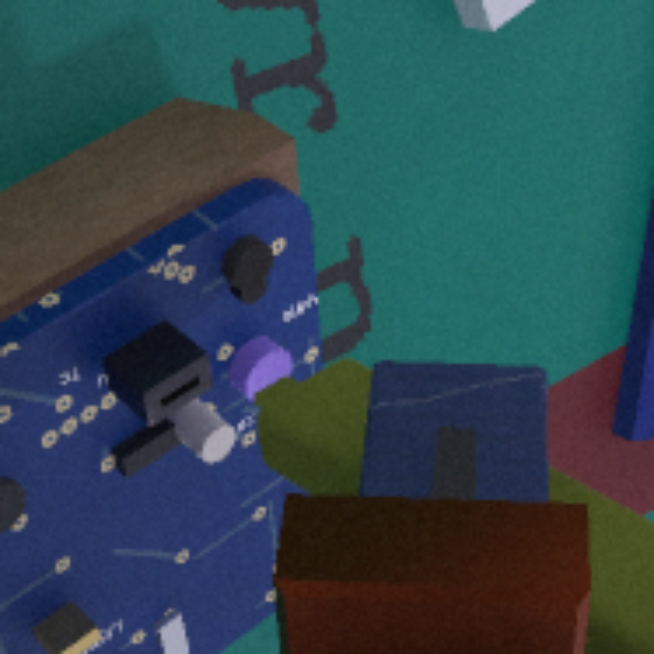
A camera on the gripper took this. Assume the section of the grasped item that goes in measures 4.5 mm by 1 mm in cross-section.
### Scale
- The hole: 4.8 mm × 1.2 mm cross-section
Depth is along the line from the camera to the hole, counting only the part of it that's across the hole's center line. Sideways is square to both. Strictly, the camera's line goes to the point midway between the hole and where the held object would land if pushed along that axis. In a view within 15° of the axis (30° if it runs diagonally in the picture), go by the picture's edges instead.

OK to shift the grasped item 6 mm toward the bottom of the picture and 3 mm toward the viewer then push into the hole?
Not yet. Tilt the grasped item's rear end 6 degrees toward the bottom of the picture and 10 degrees away from the viewer, pivoting on its tip. Turn it 4 degrees anticlockwise, as seen from its rear end. Then make that move, and slide it straight in.
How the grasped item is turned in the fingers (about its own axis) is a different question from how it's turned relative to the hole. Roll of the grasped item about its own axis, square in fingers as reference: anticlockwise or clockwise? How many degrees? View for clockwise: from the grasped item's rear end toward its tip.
Can't tell exactly from this view: somewhere between 7 degrees clockwise and 23 degrees anticlockwise. I'd look again from closer, or from another side.
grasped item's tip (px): [269, 388]
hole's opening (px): [181, 392]
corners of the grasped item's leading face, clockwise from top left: [251, 394], [286, 374], [288, 382], [253, 403]
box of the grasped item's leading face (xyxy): [251, 374, 288, 403]
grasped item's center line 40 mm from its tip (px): [559, 558]
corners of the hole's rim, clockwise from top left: [161, 399], [199, 376], [200, 384], [163, 408]
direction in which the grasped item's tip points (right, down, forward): [-0.72, -0.41, 0.56]
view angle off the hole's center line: 52 degrees
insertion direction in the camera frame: [-0.72, -0.55, 0.42]
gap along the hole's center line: 6 mm
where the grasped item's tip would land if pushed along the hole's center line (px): [232, 358]
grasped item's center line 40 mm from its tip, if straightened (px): [557, 621]
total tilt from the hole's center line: 11 degrees
